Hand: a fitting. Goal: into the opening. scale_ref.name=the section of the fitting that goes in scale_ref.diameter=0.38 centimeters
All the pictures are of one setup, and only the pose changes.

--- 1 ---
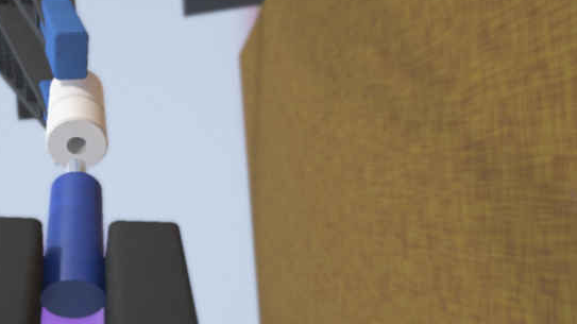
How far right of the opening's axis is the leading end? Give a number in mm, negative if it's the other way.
0.1
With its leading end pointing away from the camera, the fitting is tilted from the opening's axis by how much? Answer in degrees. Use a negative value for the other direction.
-1
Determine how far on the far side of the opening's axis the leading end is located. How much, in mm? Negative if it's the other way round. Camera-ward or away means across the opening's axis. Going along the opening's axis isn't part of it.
-1.8
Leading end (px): (77, 166)

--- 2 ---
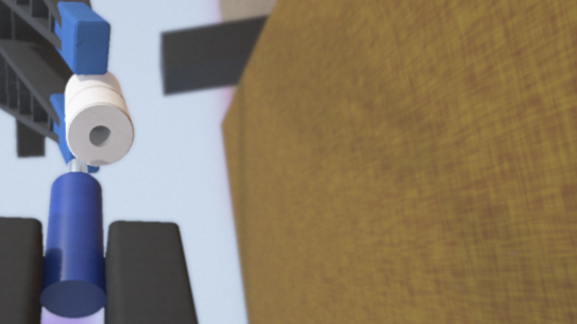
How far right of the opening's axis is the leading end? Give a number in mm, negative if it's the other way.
-4.9
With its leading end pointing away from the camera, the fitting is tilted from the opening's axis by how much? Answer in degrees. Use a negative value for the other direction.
-10
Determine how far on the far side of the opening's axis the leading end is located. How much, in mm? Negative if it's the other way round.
4.4
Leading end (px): (77, 166)

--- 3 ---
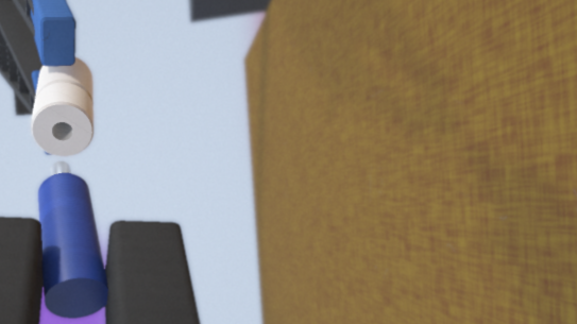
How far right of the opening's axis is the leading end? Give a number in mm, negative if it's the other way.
0.2
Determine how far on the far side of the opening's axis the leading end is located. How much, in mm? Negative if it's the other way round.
1.3
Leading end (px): (60, 168)

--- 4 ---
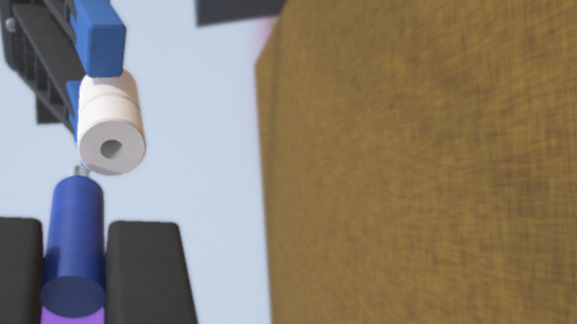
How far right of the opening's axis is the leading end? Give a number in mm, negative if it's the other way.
-6.0
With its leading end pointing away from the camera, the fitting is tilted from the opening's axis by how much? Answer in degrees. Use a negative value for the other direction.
2
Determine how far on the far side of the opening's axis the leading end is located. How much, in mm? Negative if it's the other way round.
4.4
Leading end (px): (79, 173)
